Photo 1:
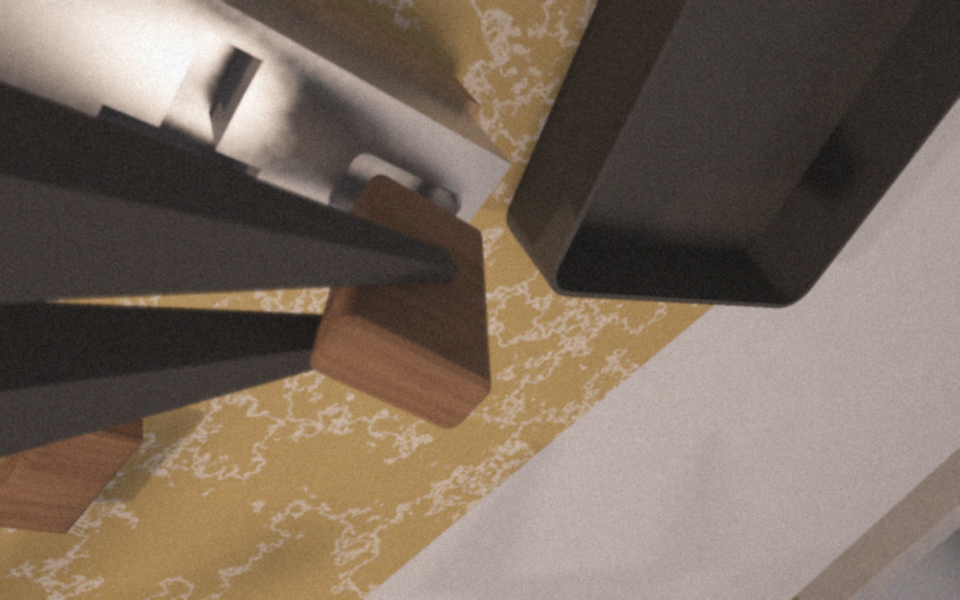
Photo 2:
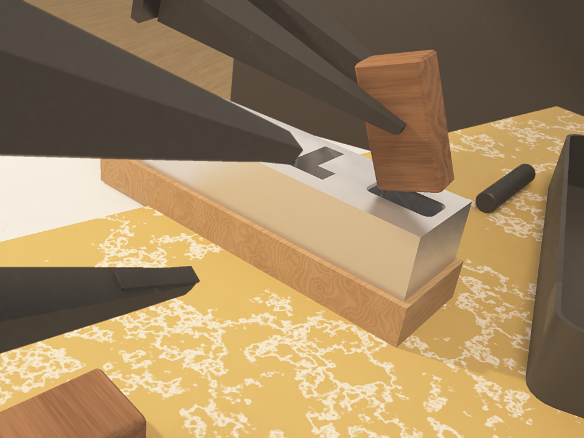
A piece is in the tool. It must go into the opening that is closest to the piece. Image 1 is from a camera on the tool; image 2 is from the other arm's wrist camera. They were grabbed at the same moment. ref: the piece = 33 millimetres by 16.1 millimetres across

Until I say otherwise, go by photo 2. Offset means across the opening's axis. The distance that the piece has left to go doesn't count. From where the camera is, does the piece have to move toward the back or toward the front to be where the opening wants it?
back
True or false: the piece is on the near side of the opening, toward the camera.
True
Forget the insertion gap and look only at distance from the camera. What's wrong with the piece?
Too close to the camera.
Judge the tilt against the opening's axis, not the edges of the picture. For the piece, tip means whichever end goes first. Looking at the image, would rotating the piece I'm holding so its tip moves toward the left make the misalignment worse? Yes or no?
No
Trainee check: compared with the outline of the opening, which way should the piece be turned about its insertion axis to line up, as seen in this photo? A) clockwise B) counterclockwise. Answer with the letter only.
A
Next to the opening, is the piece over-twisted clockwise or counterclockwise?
counterclockwise
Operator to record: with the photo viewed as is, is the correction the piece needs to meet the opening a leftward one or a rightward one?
Leftward
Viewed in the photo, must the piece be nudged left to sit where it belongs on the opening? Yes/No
Yes
